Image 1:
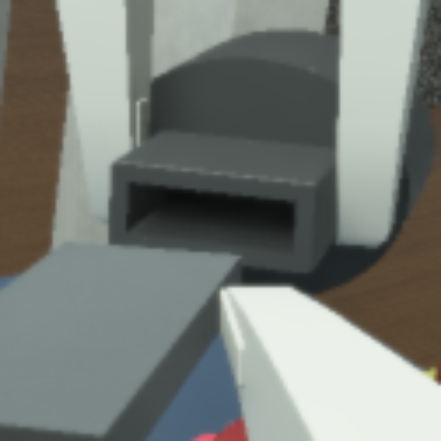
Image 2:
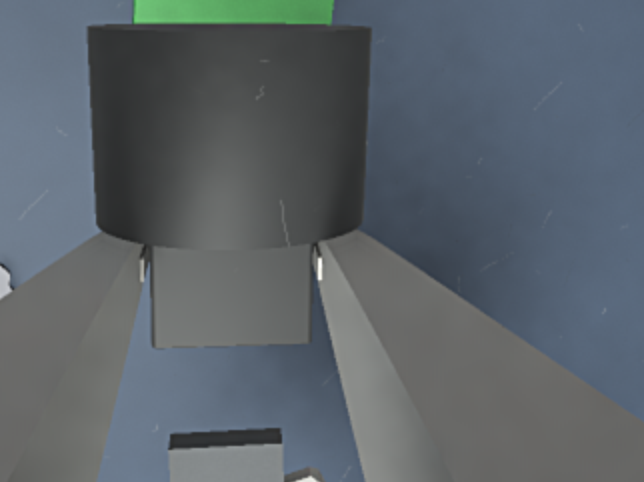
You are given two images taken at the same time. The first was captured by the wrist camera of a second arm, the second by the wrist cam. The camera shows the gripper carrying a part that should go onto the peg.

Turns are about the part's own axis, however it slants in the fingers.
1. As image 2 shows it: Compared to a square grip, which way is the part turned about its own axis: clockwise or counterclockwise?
counterclockwise
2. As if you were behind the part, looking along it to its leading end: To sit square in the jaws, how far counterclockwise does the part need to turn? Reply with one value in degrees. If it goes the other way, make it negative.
-2
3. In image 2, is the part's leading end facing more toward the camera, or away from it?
away
